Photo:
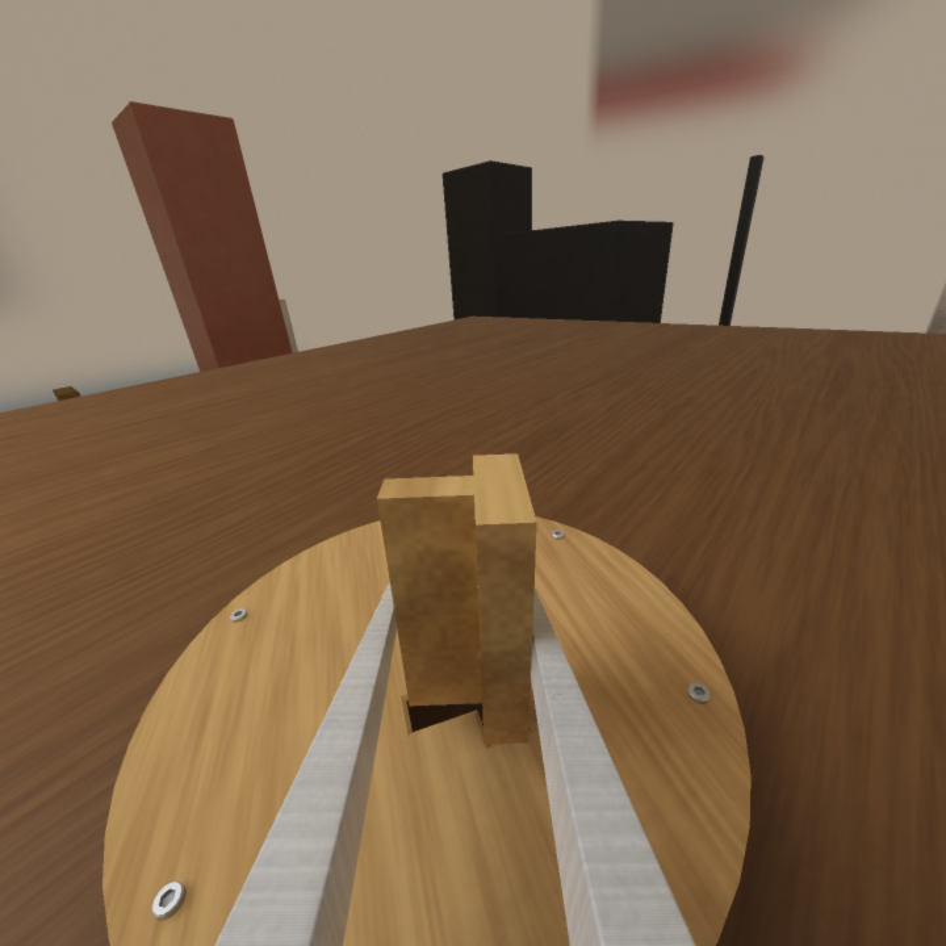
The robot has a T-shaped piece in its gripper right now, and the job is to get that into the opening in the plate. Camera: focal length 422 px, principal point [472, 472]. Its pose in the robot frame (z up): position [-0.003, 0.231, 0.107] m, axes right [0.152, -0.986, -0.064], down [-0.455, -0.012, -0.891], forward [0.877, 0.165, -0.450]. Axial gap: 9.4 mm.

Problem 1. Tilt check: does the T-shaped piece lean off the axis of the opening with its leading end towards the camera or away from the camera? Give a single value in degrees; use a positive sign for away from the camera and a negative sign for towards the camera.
0
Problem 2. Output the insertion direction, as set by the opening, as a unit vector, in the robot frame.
[0.00, 0.00, -1.00]
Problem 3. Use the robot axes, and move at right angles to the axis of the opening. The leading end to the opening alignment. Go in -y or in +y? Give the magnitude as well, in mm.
+y, 2.7 mm
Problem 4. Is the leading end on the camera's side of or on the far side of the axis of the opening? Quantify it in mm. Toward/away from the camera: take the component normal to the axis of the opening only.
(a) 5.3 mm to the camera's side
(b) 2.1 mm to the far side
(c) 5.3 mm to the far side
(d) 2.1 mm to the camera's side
a
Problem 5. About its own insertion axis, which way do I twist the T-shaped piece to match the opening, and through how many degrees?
Counterclockwise, through 17 degrees.
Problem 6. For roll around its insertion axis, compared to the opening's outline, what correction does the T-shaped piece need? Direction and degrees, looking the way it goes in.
Counterclockwise 17°
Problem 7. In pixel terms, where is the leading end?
[466, 689]
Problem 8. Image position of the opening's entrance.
[460, 696]
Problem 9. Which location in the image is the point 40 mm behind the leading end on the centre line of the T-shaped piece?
[455, 525]
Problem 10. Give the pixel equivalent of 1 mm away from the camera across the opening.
4.0
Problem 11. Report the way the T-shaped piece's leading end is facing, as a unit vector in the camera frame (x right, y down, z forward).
[0.04, 0.90, 0.44]
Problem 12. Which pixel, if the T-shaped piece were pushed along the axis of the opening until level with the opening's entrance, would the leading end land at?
[469, 717]
